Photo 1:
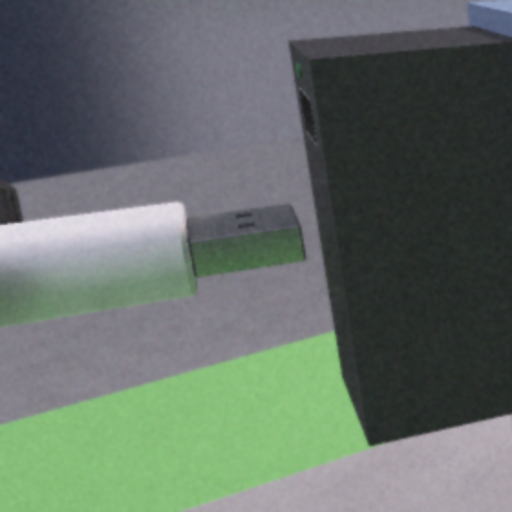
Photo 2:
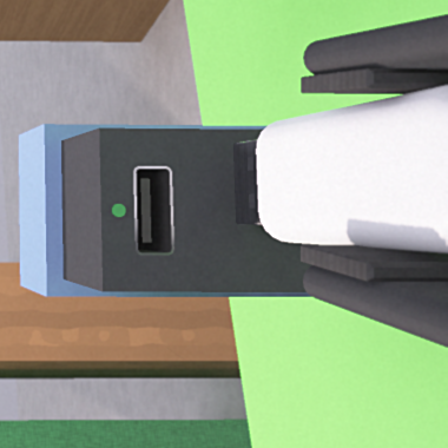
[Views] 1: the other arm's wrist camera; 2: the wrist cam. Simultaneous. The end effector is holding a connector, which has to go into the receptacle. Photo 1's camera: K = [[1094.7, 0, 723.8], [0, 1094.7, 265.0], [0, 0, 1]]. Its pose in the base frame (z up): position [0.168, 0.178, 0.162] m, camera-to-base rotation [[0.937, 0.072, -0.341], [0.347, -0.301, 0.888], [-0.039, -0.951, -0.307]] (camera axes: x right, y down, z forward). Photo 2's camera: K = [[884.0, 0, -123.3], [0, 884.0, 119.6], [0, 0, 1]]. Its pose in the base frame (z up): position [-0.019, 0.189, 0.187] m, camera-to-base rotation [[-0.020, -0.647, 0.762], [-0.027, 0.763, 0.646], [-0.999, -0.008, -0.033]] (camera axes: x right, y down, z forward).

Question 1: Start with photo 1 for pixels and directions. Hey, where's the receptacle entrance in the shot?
[308, 115]
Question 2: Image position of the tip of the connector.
[298, 231]
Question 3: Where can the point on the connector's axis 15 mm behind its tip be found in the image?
[161, 251]
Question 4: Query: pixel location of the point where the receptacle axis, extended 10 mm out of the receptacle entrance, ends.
[219, 125]
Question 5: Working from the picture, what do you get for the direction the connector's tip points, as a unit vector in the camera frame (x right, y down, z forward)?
[0.90, -0.17, 0.41]
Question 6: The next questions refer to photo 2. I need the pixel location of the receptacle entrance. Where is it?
[153, 210]
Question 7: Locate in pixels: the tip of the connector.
[248, 183]
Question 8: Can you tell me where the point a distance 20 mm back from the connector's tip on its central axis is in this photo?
[320, 178]
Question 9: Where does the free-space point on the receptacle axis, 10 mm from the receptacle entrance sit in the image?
[178, 210]
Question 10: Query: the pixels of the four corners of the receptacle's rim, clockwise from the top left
[135, 168], [169, 168], [171, 252], [137, 252]
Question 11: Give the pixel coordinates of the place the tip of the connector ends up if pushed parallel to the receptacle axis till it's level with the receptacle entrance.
[238, 184]
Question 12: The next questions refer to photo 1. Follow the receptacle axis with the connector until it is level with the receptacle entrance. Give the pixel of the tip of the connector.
[328, 226]
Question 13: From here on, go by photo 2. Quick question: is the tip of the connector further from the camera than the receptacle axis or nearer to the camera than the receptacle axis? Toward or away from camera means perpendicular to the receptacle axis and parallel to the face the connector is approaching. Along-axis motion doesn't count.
Further
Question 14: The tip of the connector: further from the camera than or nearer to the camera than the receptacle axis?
Further
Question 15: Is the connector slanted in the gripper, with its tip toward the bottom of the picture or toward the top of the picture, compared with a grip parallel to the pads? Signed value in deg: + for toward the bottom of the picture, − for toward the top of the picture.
5
